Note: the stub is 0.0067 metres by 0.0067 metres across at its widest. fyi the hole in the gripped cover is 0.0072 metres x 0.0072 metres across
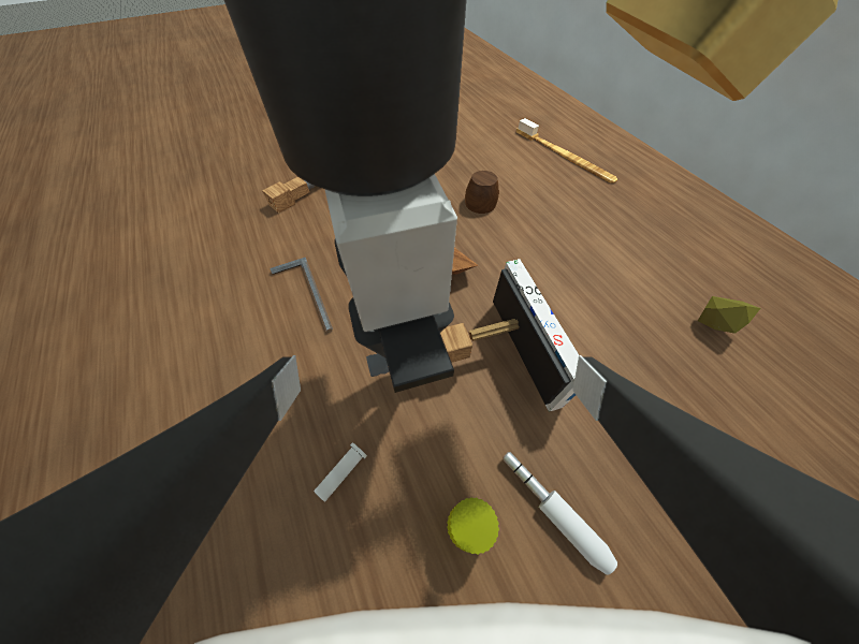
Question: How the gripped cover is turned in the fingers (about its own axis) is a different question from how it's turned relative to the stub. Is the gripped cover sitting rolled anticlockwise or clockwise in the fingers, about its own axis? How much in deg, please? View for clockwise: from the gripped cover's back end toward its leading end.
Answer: 0.0 deg

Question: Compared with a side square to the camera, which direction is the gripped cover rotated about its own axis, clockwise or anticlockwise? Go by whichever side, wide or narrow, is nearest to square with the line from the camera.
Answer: anticlockwise

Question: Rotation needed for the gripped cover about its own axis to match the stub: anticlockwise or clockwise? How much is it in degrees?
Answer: 0.0 deg

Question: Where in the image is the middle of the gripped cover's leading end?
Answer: (466, 340)

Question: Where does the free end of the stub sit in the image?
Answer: (470, 335)

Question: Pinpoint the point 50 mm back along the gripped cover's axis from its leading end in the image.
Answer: (389, 361)

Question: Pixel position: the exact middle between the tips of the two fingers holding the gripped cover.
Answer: (402, 364)

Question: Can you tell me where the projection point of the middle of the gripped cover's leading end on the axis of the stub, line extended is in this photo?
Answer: (465, 337)

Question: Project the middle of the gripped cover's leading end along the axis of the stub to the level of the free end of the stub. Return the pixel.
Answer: (471, 339)
